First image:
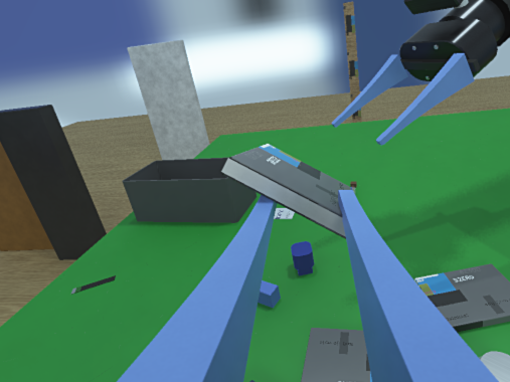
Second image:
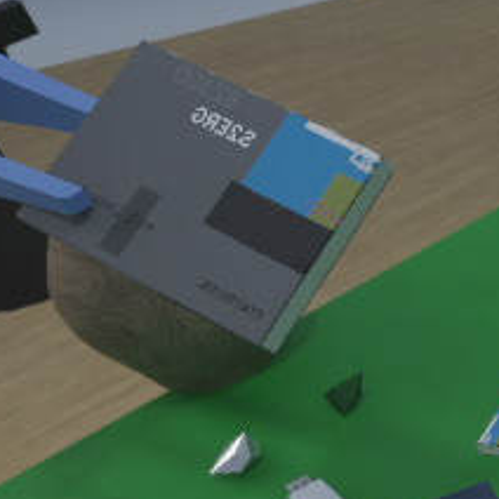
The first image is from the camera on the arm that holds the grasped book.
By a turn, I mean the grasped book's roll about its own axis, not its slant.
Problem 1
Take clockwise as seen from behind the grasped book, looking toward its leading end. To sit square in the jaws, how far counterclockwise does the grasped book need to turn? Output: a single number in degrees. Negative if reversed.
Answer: 27.6
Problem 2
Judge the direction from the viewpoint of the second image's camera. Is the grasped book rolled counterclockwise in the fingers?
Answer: yes
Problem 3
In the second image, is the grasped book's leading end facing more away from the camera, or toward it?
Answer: toward
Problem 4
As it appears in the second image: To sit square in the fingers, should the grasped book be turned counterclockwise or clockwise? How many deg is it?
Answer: 27.6° clockwise
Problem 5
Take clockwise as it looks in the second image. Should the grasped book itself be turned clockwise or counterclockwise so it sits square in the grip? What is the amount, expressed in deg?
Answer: 27.6° clockwise
